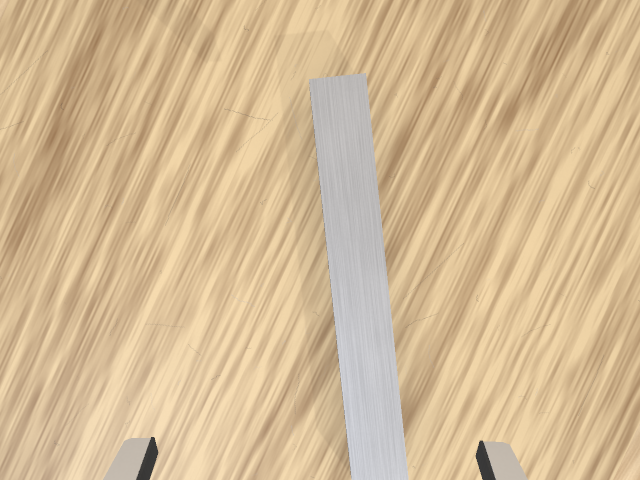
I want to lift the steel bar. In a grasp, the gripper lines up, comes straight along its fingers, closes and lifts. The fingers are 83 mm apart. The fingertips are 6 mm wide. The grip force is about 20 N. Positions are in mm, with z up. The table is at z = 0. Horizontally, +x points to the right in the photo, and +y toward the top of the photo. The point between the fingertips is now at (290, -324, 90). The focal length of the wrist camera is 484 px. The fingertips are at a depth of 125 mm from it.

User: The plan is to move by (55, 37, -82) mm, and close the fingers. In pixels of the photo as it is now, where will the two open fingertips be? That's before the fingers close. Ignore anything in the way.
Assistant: (349, 273) and (543, 276)

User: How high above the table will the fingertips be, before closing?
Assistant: 8 mm

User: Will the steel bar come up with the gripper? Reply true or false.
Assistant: false
